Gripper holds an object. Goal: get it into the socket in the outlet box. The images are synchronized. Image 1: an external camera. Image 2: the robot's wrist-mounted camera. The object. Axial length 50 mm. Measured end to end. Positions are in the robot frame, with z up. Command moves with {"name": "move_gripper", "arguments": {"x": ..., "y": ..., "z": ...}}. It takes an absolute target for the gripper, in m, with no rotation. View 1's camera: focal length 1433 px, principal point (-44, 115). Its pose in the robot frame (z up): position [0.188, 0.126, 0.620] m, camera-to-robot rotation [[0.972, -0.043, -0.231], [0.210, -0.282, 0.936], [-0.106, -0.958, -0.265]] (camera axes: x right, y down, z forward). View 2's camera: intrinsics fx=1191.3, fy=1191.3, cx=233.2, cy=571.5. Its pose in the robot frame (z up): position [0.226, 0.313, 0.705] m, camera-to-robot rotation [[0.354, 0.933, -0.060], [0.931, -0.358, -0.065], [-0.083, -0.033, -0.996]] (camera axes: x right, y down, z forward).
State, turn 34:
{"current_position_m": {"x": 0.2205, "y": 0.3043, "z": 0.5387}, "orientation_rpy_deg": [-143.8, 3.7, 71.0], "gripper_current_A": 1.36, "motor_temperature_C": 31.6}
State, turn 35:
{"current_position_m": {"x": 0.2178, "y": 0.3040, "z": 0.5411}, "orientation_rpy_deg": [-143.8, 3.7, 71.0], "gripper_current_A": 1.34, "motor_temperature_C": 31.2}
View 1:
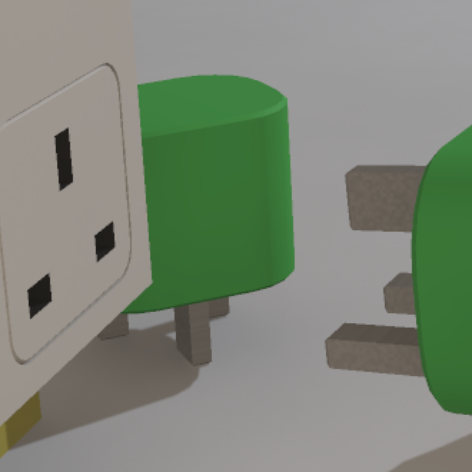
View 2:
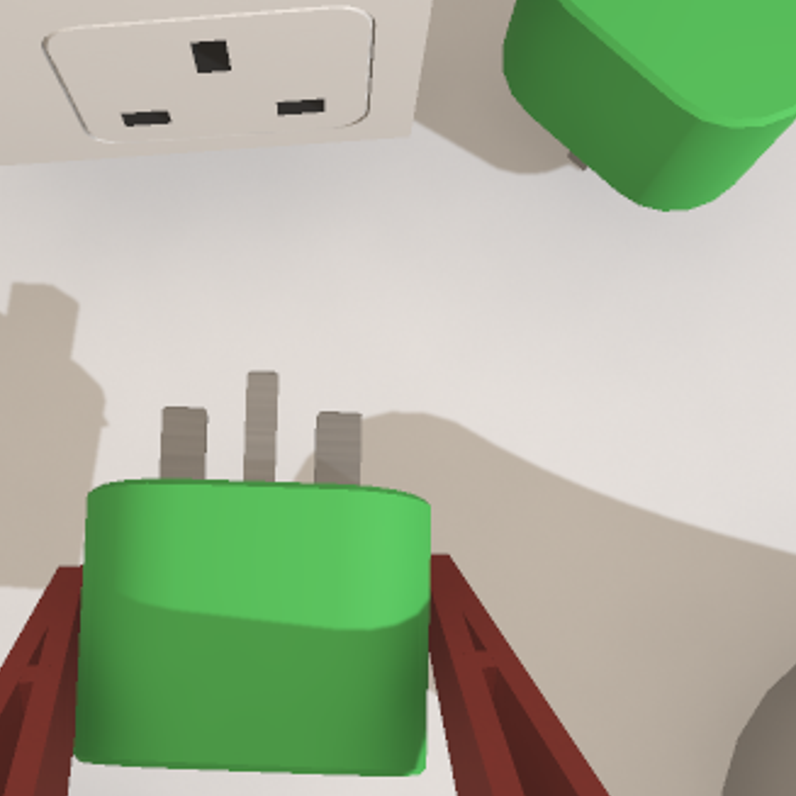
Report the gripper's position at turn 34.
{"x": 0.2205, "y": 0.3043, "z": 0.5387}
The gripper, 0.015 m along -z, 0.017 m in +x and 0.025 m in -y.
{"name": "move_gripper", "arguments": {"x": 0.2348, "y": 0.2790, "z": 0.5261}}
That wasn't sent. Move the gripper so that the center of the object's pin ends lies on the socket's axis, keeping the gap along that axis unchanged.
{"name": "move_gripper", "arguments": {"x": 0.2165, "y": 0.3000, "z": 0.5452}}
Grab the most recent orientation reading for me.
[-143.8, 3.7, 71.0]
